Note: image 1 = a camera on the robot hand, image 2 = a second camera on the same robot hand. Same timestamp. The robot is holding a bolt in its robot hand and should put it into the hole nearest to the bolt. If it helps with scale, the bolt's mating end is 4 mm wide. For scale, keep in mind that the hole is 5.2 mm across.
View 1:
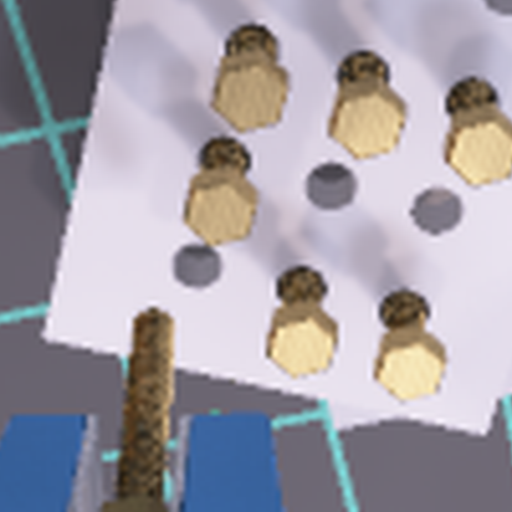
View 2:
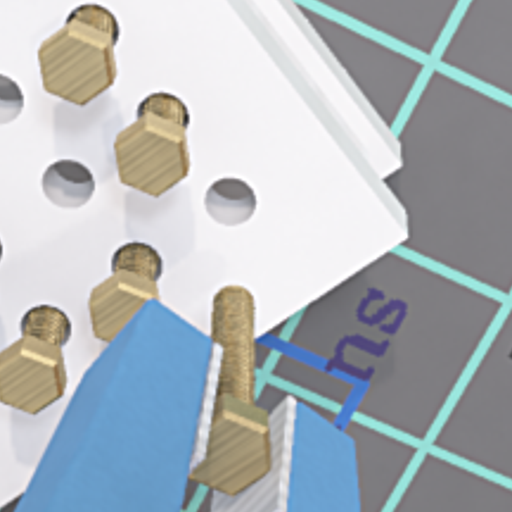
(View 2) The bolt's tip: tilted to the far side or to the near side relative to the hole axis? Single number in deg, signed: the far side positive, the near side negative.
5
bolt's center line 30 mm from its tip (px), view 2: (228, 445)

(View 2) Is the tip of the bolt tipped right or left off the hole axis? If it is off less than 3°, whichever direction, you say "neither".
neither
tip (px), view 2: (233, 303)
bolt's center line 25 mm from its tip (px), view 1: (138, 500)

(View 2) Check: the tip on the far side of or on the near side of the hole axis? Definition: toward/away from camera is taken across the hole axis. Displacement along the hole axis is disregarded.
far side
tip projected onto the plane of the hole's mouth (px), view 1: (164, 247)
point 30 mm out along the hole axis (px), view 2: (210, 338)
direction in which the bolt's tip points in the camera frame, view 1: [-0.02, -0.55, 0.83]

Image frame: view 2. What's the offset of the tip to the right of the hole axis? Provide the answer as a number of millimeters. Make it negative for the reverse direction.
1.6
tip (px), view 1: (154, 324)
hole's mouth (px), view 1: (197, 265)
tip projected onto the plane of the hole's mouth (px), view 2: (242, 235)
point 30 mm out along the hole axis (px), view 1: (180, 427)
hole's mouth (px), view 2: (230, 201)
